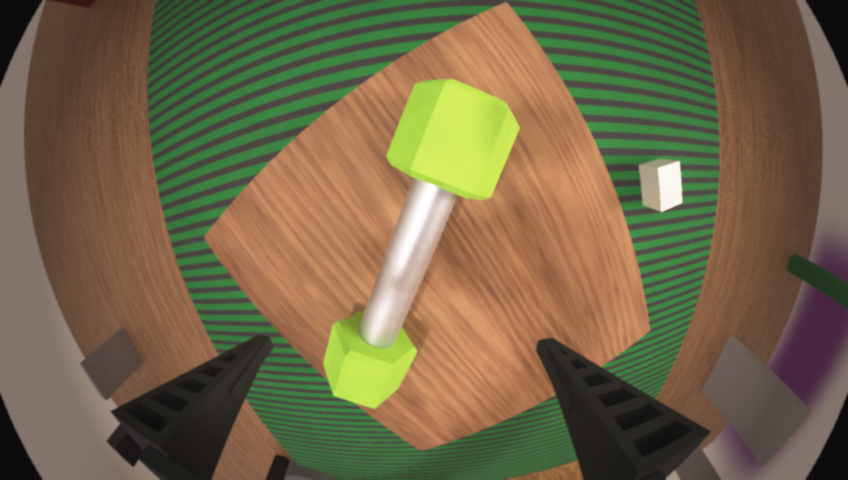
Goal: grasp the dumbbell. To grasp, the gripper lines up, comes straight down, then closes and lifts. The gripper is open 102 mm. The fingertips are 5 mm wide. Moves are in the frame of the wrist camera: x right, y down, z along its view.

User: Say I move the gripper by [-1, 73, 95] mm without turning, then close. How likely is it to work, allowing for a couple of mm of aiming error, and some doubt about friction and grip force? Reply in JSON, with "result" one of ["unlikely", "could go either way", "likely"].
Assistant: {"result": "unlikely"}
